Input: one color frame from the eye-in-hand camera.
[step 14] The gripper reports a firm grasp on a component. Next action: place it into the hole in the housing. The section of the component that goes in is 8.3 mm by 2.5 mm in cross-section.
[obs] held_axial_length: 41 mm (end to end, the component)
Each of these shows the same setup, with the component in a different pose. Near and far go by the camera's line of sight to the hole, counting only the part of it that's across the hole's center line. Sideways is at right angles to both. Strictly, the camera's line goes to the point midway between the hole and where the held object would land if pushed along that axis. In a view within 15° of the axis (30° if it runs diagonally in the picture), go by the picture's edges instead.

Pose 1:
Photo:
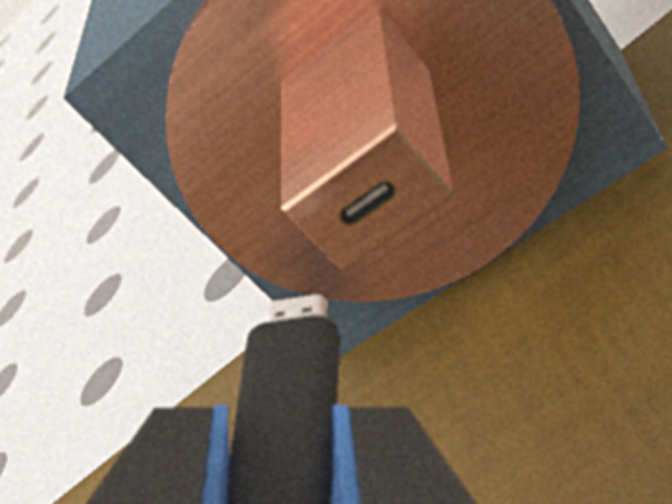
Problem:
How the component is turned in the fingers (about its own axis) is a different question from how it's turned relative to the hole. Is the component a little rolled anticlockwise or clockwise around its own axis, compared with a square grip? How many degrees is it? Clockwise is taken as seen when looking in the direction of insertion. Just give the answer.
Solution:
13° anticlockwise
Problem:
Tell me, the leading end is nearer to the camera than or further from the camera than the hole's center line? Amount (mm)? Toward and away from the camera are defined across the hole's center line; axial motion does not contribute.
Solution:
7 mm further
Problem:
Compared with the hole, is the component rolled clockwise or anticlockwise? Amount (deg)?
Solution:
27° clockwise
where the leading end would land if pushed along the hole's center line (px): (295, 254)

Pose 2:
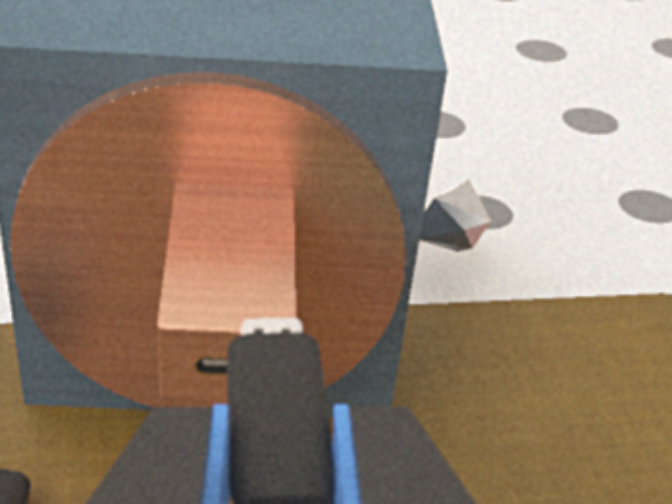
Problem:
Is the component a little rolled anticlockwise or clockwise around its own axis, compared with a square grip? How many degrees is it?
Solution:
0°
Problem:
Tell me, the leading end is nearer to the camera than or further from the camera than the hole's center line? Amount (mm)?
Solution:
10 mm nearer
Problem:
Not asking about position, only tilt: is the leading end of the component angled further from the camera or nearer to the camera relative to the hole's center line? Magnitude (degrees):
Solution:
7° further
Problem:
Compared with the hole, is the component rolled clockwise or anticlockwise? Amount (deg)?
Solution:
3° anticlockwise
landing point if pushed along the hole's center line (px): (271, 311)

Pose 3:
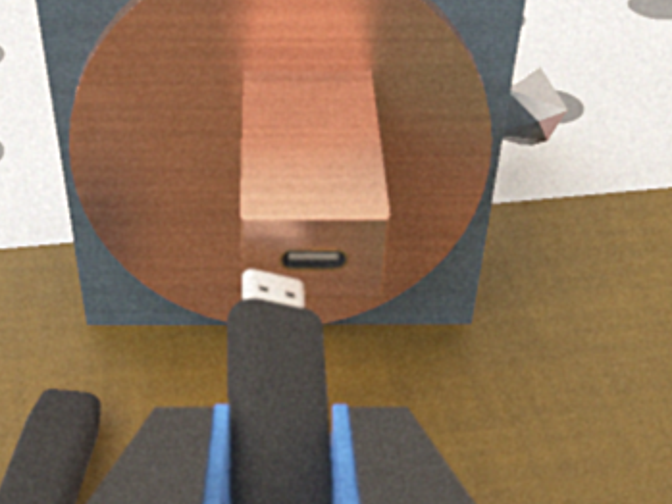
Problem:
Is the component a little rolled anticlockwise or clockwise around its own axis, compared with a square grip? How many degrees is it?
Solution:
19° clockwise
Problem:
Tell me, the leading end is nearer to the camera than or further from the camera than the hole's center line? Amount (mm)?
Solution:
0 mm
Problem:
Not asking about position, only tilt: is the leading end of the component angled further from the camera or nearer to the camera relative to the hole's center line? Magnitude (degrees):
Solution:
6° nearer
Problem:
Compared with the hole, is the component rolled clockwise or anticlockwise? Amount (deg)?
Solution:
18° clockwise
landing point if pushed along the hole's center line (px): (272, 259)

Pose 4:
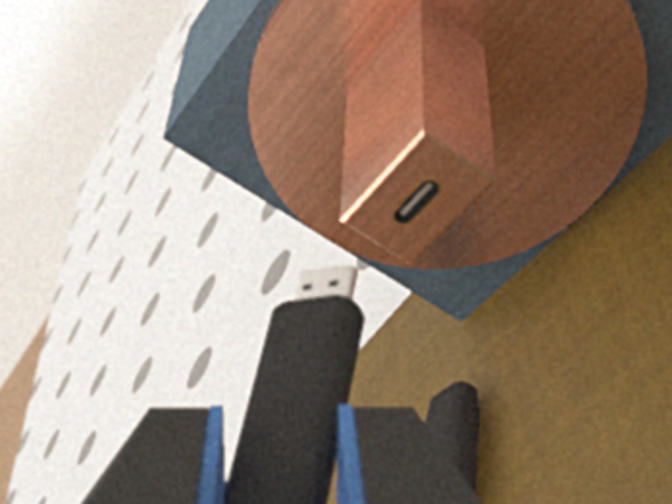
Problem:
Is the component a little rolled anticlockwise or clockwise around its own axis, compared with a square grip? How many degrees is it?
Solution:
23° anticlockwise
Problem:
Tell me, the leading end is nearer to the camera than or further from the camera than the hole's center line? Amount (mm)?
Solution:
7 mm nearer
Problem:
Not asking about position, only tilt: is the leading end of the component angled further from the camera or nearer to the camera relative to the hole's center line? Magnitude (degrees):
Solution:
8° nearer
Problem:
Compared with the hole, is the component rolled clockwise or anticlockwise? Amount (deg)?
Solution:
33° clockwise
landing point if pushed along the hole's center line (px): (335, 163)

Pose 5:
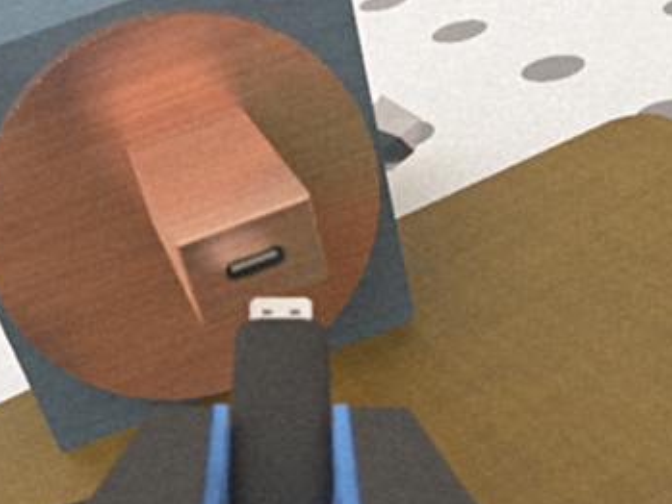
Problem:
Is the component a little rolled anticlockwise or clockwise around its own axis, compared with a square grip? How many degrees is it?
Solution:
0°
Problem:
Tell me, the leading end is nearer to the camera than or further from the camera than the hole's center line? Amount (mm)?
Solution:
3 mm further
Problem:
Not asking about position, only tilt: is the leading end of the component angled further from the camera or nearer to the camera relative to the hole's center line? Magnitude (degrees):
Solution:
0°
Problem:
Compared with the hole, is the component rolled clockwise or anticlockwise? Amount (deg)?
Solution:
13° clockwise
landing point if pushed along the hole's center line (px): (265, 279)

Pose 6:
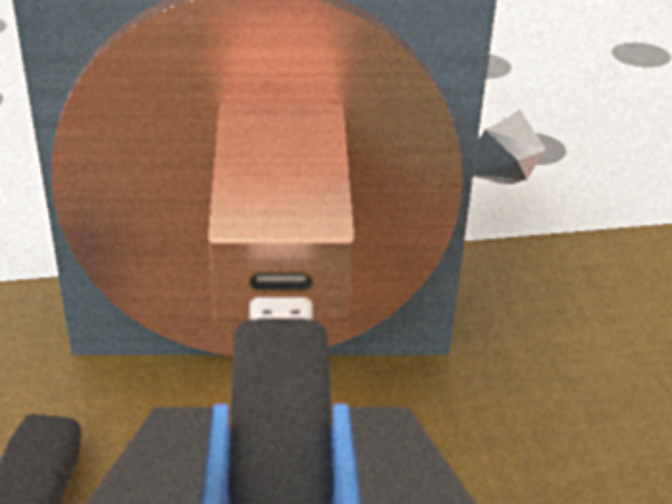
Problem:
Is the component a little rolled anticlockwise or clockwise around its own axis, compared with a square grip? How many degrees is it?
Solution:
0°
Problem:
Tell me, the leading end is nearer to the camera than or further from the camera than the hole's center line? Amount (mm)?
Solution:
0 mm
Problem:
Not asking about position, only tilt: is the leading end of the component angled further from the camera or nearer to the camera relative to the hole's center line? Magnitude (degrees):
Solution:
0°
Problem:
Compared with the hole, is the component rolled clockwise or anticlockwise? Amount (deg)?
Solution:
0°
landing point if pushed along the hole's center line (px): (281, 282)

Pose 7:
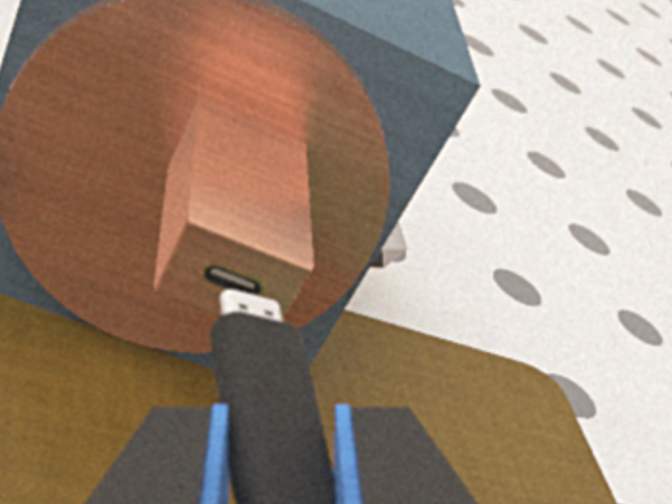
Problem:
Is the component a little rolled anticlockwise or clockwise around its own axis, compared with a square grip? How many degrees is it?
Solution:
23° clockwise
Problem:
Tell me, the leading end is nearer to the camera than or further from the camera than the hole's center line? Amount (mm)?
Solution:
5 mm nearer
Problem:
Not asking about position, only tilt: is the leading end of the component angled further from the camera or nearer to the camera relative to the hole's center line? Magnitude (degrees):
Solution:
3° nearer
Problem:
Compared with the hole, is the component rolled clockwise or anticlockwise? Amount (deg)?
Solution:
3° anticlockwise
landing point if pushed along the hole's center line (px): (250, 252)

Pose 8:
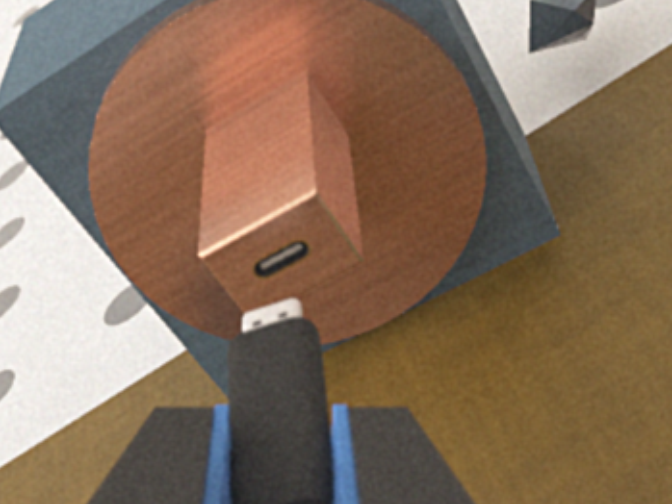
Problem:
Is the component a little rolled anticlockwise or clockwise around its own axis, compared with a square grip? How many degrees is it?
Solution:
20° anticlockwise
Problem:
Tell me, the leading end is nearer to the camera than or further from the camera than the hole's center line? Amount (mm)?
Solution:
1 mm further
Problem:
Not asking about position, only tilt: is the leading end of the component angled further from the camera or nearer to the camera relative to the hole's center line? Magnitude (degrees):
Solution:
1° further
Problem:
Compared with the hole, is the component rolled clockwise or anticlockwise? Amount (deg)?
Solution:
12° clockwise
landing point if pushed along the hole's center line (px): (271, 263)
